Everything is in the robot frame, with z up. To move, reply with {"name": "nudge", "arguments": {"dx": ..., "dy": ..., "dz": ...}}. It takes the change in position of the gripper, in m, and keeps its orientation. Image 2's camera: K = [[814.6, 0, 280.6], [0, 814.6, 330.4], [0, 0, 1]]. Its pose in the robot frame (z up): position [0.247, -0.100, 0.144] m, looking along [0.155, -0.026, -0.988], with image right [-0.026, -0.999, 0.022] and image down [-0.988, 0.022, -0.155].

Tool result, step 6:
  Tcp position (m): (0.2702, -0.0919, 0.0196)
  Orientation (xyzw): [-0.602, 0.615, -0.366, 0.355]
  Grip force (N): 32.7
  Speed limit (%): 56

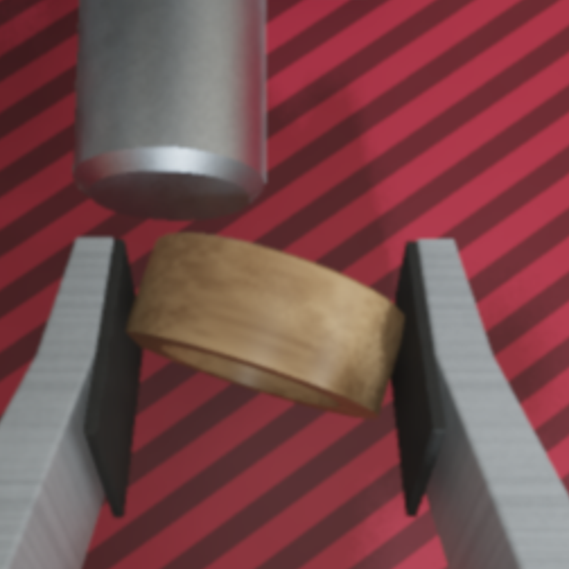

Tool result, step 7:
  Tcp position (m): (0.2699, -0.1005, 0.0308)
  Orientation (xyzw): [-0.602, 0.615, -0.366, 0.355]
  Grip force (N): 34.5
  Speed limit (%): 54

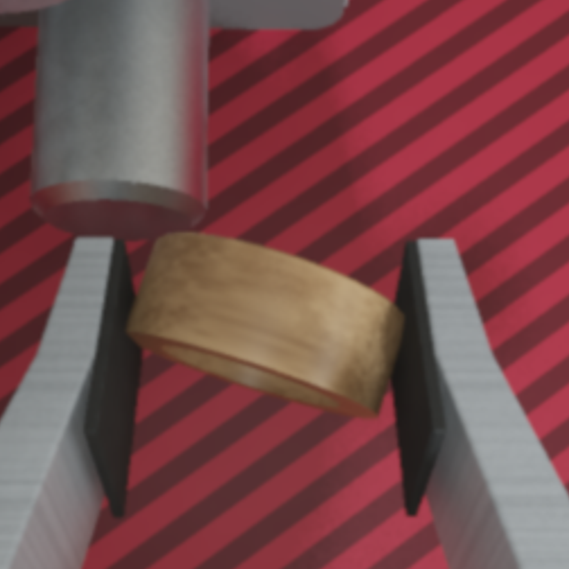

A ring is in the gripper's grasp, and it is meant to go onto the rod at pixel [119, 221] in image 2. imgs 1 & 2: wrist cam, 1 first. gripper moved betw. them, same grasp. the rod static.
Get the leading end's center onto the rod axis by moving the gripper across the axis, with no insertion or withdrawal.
{"name": "nudge", "arguments": {"dx": 0.0006, "dy": 0.0234, "dz": -0.0024}}

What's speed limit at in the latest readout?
54%

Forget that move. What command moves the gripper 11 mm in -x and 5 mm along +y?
{"name": "nudge", "arguments": {"dx": -0.0110, "dy": 0.0050, "dz": 0.0000}}

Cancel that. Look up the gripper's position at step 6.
(0.2702, -0.0919, 0.0196)
